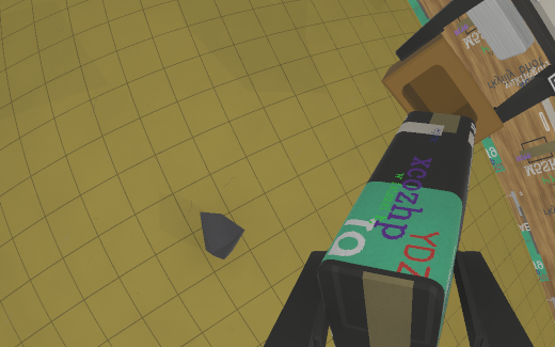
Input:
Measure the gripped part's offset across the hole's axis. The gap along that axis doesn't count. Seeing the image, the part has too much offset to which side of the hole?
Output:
The left
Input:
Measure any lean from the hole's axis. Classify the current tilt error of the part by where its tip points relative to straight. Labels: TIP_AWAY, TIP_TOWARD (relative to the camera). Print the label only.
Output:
TIP_TOWARD
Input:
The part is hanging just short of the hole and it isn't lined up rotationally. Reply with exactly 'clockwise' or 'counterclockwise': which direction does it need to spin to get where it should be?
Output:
counterclockwise
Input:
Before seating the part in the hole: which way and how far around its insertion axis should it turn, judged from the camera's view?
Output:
counterclockwise 38.3°
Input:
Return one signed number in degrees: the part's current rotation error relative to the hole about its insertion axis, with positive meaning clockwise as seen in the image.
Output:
38.3
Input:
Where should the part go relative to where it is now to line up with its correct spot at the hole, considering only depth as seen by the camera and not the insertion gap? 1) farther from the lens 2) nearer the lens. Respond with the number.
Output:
2
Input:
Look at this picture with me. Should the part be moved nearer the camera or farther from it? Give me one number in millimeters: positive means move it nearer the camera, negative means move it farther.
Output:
+5.2 mm
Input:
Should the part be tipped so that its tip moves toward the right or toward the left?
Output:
Its tip should move toward the left.
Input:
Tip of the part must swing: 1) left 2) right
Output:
1
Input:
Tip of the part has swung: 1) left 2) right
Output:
2
